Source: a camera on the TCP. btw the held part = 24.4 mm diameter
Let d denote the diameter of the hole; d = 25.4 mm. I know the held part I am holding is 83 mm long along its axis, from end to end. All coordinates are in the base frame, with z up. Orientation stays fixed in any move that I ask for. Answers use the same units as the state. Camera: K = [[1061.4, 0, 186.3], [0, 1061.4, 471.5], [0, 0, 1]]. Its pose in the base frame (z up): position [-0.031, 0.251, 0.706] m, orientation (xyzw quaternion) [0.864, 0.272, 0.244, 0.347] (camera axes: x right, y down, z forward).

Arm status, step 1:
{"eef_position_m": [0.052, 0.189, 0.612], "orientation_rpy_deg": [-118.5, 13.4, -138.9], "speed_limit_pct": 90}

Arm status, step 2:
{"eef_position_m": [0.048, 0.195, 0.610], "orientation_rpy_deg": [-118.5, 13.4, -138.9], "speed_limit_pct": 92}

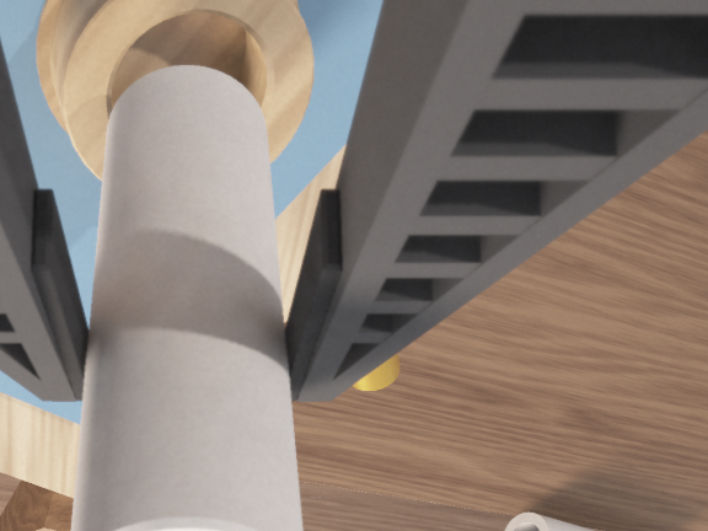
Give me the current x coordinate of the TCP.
0.048
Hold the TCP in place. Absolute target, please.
[0.048, 0.195, 0.610]
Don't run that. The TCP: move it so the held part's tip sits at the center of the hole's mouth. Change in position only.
[0.002, 0.003, -0.011]
